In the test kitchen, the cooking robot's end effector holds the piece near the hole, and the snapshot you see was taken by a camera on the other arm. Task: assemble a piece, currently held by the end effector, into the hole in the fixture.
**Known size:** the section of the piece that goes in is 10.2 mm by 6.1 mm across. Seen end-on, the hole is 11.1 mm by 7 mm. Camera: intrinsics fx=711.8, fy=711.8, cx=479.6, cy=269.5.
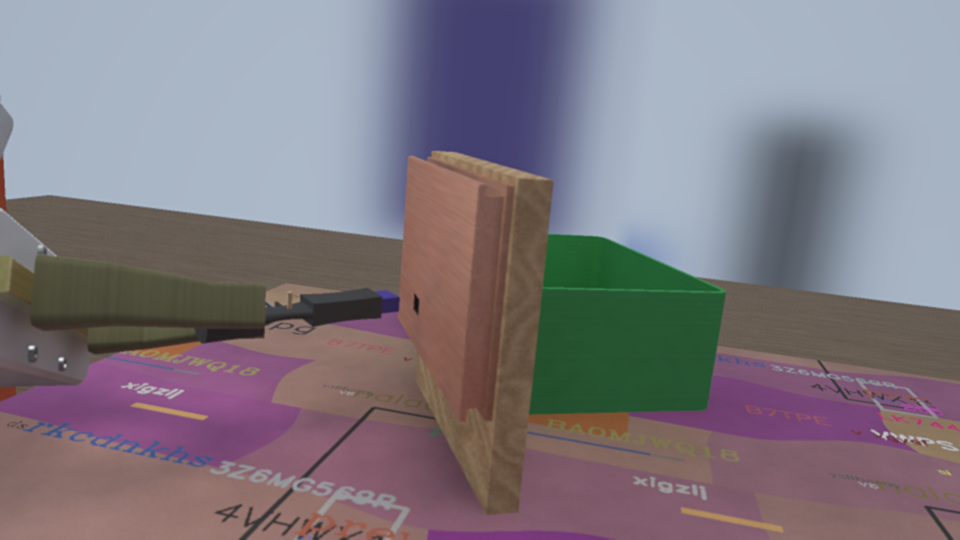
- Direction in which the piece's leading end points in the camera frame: [0.80, -0.07, 0.59]
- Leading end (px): (393, 300)
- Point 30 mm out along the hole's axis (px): (341, 303)
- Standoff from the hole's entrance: 9.4 mm

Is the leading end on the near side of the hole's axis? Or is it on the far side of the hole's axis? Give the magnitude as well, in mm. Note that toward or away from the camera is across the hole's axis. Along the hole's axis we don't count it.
Near side, 0.4 mm
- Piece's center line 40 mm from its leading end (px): (298, 311)

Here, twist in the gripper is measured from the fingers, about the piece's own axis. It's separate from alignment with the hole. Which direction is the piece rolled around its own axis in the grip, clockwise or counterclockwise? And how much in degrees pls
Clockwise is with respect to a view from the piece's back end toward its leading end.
Clockwise, 28.6°
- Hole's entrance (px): (416, 304)
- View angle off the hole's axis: 78.2°
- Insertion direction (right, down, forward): [0.96, 0.02, 0.29]
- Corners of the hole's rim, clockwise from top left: (414, 292), (419, 299), (418, 316), (413, 308)
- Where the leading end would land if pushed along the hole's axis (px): (416, 300)
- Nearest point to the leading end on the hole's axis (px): (393, 304)

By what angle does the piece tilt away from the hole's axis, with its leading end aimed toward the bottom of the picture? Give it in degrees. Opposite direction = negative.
-6.2

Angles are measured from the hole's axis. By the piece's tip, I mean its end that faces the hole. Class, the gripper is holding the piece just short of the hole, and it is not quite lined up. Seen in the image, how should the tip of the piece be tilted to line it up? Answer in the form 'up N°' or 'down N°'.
down 6.2°

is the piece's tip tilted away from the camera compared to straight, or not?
yes

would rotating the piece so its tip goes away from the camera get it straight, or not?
no
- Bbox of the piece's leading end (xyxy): [387, 290, 400, 311]

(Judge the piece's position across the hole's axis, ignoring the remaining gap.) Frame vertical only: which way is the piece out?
Toward the top

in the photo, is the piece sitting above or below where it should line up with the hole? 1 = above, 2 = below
1
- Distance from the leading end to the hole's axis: 1.5 mm
